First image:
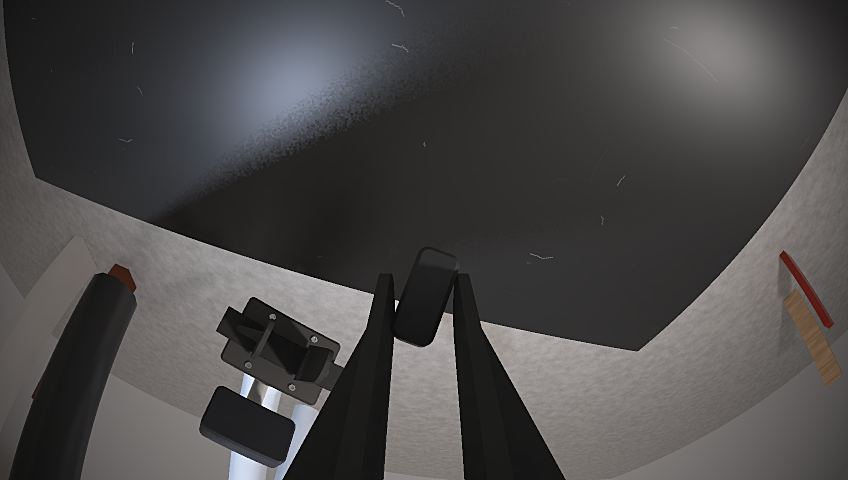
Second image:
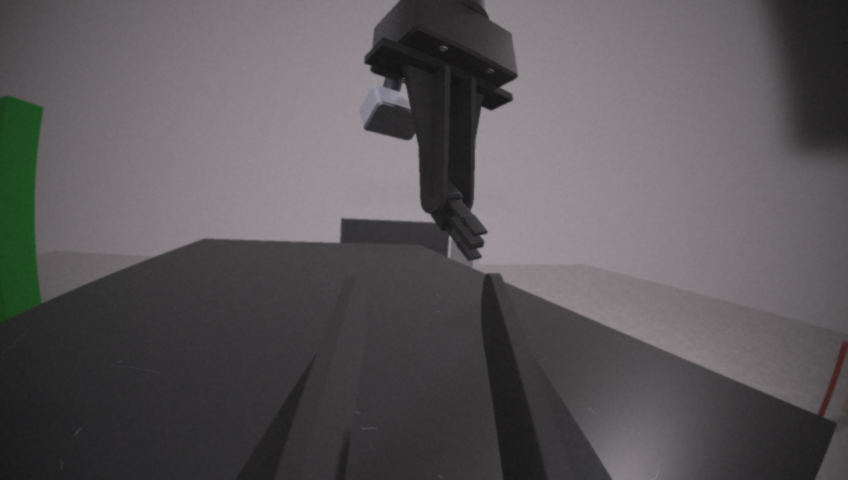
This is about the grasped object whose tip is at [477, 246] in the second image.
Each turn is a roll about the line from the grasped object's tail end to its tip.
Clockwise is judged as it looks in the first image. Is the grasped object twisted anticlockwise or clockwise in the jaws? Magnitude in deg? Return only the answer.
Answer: clockwise, 20 degrees

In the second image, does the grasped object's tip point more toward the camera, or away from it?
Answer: toward

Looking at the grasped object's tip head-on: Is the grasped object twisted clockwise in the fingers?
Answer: no
